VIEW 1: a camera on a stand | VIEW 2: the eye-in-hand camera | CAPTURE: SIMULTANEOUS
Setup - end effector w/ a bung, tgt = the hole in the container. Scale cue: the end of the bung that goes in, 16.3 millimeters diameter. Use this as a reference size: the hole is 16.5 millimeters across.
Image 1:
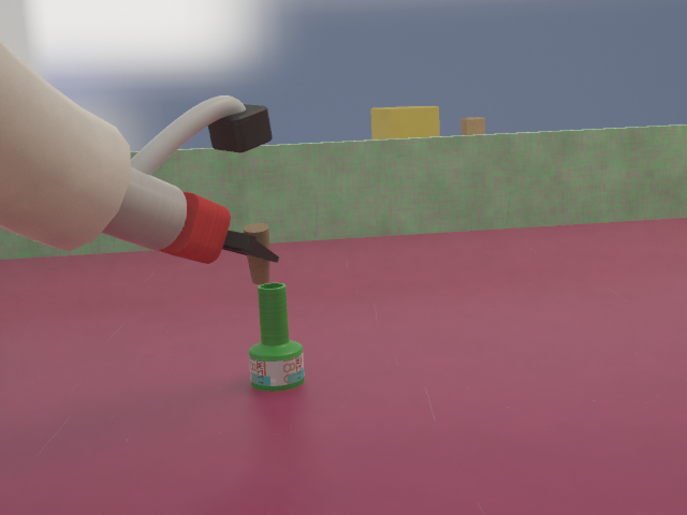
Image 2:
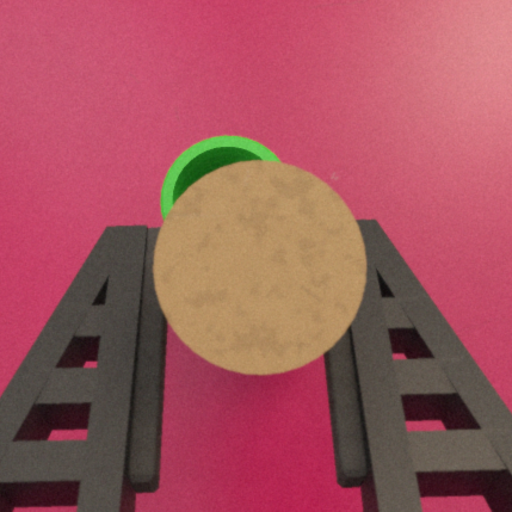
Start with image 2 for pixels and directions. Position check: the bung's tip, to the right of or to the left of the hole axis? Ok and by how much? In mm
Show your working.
Tip at (230, 264), hole at (225, 197)
Gap along the axis ≈ 6.2 mm
Pushed straight in, it lands at (234, 271)
Its miss has a component of 8.7 px to the right
Scale that way ≈ 6.6 px/mm
Offset = 8.7 / 6.6 = 1.3 mm
=> Right, 1.3 mm

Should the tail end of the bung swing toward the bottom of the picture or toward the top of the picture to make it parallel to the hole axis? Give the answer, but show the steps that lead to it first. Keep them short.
Tip at (230, 264)
30 mm back along its center line: (249, 265)
If it were straight, that would be at (199, 210)
The difference has a component of 54.0 px toward the bottom of the picture
At about 10.13 px/mm, that's 54.0 / 10.13 = 5.3 mm
Its tail end leans asin(5.3 / 30) = 10° that way, so its tip points toward the top of the picture
=> Up

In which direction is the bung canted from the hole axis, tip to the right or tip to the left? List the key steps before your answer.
Tip at (230, 264)
30 mm back along its center line: (249, 265)
If it were straight, that would be at (199, 210)
The difference has a component of 49.2 px to the right
At about 10.3 px/mm, that's 49.2 / 10.3 = 4.8 mm
Its tail end leans asin(4.8 / 30) = 9° that way, so its tip points to the left
=> Left

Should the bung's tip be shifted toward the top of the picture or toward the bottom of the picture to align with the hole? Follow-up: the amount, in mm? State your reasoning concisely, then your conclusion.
Tip at (230, 264), hole at (225, 197)
Gap along the axis ≈ 6.2 mm
Pushed straight in, it lands at (234, 271)
Its miss has a component of 73.7 px toward the bottom of the picture
Scale that way ≈ 6.48 px/mm
Offset = 73.7 / 6.48 = 11.4 mm
=> Up, 11.4 mm
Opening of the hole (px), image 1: (271, 285)
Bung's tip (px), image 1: (260, 280)
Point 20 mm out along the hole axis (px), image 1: (270, 258)
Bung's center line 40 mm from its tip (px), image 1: (256, 228)
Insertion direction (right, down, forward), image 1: [0.04, 0.98, 0.19]
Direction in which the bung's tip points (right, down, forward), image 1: [0.04, 0.91, 0.42]
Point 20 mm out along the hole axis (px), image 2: (208, 154)
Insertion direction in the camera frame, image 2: [0.09, 0.23, 0.97]
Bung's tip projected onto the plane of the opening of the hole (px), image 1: (261, 289)

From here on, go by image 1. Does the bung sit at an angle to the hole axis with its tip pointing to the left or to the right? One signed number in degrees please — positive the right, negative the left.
1
